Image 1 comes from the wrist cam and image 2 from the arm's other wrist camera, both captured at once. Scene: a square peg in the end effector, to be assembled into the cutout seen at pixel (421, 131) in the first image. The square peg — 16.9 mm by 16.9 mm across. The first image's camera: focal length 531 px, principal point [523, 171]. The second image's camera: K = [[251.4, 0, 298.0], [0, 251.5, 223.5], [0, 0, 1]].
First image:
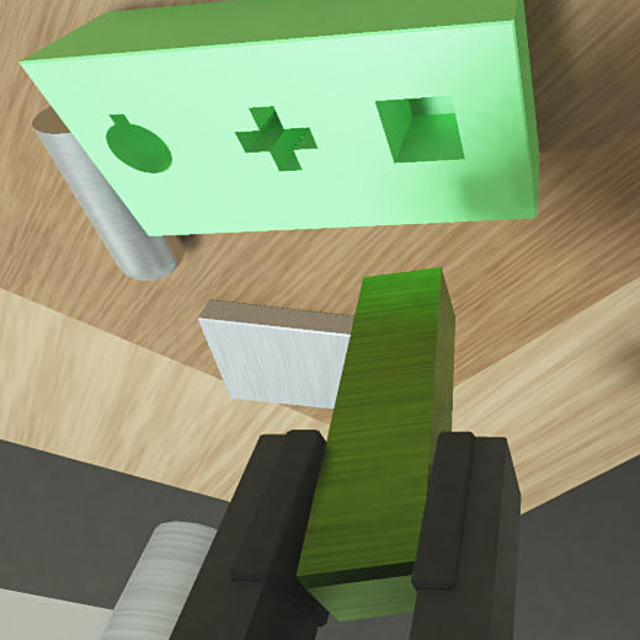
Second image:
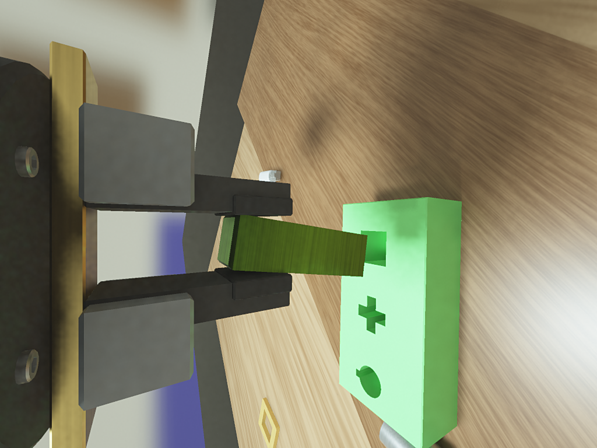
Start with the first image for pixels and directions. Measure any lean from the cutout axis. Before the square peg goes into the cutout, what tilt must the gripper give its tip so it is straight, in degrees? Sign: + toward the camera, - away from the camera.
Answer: +4°
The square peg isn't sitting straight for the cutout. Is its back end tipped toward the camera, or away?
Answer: Toward
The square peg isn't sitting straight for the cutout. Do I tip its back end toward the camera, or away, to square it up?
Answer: Away
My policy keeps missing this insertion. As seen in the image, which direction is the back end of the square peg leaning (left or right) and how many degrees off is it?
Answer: Right, 6 degrees
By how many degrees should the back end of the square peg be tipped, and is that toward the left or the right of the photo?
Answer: 6°, toward the left.
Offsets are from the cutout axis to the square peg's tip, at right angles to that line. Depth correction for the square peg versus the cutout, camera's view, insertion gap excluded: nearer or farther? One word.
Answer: nearer
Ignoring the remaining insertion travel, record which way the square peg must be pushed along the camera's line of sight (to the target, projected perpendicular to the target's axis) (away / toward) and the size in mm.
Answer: Toward, 19 mm
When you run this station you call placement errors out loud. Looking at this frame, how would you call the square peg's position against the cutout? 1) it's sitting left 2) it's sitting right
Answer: 2
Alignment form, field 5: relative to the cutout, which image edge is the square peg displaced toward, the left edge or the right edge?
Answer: Right edge
